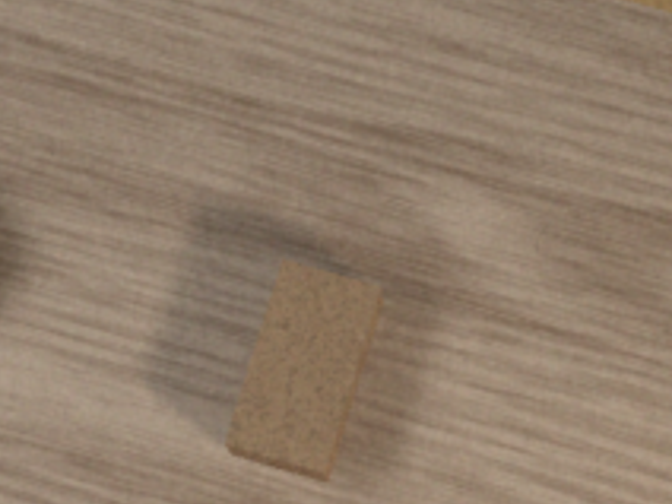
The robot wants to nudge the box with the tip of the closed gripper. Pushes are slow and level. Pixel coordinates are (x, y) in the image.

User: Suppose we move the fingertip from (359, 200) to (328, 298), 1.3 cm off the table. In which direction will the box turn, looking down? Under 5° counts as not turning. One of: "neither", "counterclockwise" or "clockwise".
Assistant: neither
